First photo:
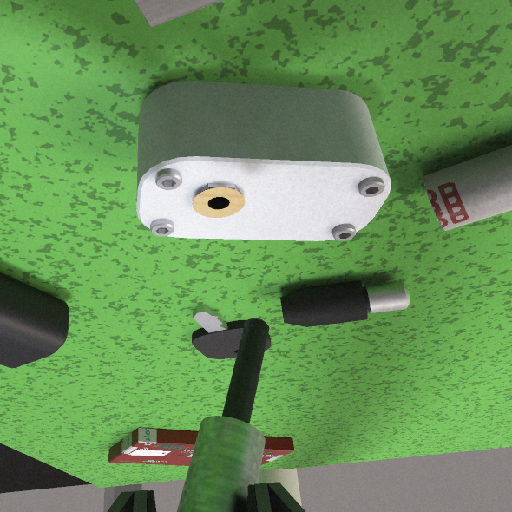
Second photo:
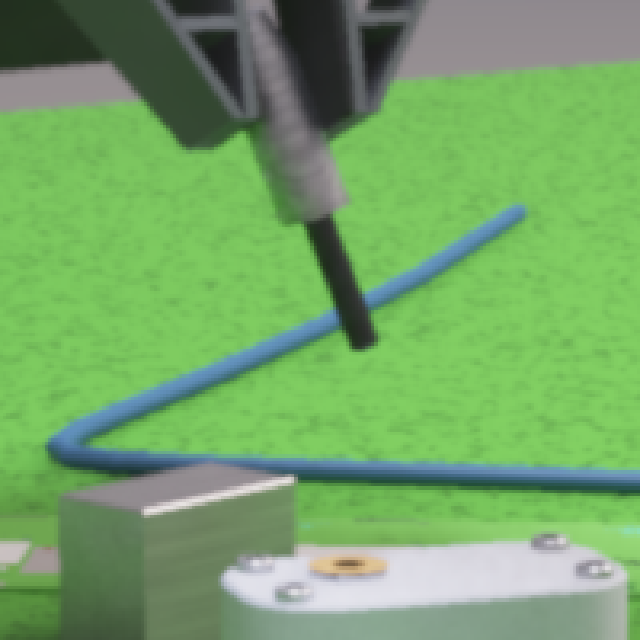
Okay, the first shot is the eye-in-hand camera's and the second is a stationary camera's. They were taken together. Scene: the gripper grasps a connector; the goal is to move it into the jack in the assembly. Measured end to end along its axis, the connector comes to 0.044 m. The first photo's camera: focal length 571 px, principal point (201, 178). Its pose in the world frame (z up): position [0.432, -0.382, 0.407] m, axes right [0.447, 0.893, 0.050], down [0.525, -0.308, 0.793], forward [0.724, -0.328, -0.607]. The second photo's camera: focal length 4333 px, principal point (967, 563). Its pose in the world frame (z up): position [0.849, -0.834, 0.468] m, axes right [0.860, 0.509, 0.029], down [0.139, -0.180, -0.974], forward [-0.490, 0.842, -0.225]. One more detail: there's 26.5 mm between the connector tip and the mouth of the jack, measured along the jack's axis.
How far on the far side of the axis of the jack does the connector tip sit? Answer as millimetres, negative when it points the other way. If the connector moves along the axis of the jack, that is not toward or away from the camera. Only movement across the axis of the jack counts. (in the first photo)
-4

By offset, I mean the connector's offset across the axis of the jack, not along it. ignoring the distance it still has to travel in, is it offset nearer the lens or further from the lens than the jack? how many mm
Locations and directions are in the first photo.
nearer the lens, 4 mm

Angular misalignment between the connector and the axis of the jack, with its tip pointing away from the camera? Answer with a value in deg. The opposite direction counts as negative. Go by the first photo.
+11

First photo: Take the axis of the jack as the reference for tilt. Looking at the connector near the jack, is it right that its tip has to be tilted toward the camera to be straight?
Yes

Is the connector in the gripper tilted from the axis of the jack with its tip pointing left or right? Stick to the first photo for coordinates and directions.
right

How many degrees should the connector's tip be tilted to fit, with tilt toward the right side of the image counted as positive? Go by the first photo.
-17°
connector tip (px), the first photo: (257, 323)
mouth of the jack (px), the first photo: (218, 203)
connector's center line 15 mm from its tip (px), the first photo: (237, 411)
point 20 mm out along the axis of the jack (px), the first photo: (226, 298)
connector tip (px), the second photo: (366, 348)
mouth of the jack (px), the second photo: (348, 564)
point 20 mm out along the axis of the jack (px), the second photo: (348, 407)
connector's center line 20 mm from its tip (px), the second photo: (309, 198)
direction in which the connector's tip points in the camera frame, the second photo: [0.31, 0.91, 0.25]
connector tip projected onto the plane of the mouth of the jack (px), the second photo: (366, 554)
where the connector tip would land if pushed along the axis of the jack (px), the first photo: (242, 190)
